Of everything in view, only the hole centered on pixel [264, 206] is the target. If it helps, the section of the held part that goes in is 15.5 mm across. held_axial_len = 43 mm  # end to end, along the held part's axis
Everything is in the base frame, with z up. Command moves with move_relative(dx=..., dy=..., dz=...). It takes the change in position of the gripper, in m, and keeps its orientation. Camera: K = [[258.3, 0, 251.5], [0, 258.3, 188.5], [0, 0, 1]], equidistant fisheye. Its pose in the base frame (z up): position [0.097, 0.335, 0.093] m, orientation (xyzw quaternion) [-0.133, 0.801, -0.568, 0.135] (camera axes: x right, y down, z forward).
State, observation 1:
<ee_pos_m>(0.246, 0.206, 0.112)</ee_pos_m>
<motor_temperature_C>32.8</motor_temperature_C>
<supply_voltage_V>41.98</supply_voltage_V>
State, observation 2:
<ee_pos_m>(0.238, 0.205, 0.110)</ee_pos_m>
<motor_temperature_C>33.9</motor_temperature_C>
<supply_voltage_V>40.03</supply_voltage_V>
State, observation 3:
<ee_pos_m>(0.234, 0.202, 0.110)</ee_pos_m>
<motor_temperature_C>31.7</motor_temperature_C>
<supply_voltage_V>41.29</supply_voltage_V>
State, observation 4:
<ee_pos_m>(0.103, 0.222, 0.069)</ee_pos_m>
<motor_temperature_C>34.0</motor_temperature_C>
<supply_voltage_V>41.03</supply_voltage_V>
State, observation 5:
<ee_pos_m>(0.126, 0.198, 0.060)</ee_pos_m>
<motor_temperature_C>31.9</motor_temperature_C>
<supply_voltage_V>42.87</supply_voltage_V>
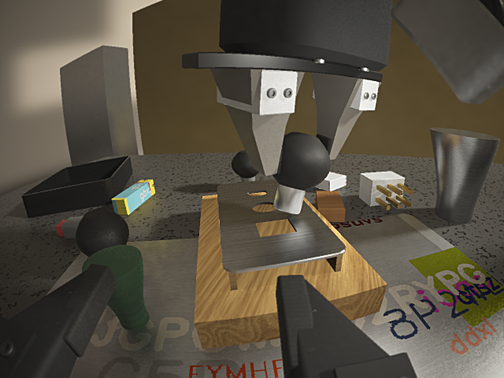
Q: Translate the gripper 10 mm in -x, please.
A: move_relative(dx=-0.010, dy=0.000, dz=0.000)

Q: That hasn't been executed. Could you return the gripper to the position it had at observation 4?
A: move_relative(dx=-0.023, dy=0.024, dz=0.009)
